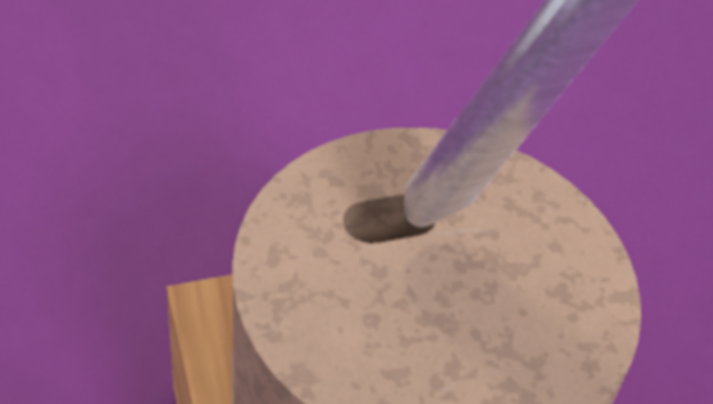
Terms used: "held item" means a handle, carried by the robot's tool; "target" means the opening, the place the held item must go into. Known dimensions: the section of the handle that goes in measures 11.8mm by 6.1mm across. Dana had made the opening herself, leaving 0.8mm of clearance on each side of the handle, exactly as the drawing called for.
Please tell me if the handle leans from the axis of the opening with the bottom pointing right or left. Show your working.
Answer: Bottom at x=424, y=213
30 mm back along its center line: x=550, y=51
If it were straight, that would be at x=456, y=43
The difference has a component of 96.6 px right
At about 8.85 px/mm, that's 96.6 / 8.85 = 10.9 mm
Its rear end leans asin(10.9 / 30) = 21° that way, so its bottom points left
Answer: left
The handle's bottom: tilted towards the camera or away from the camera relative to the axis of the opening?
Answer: towards
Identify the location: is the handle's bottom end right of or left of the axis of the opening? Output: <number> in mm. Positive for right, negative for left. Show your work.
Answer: Bottom at x=424, y=213, opening at x=389, y=218
Gap along the axis ≈ 5.9 mm
Pushed straight in, it lands at x=418, y=241
Its miss has a component of 32.4 px right
Scale that way ≈ 7.31 px/mm
Offset = 32.4 / 7.31 = 4.4 mm
Answer: 4.4
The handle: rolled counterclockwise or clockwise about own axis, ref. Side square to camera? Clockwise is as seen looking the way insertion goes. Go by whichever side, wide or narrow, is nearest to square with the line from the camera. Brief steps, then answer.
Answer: Across its bottom, its midline runs from x=415, y=203 to x=432, y=223
Square to the camera, that would run from x=413, y=204 to x=435, y=221
So it's rolled about 22° clockwise
Answer: clockwise
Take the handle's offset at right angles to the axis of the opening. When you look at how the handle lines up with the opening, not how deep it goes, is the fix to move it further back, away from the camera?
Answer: Yes
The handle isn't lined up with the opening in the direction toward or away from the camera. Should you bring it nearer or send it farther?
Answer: Farther
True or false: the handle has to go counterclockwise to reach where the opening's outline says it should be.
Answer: False.
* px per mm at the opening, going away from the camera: 5.5
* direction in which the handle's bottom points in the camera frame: [-0.39, 0.69, 0.61]
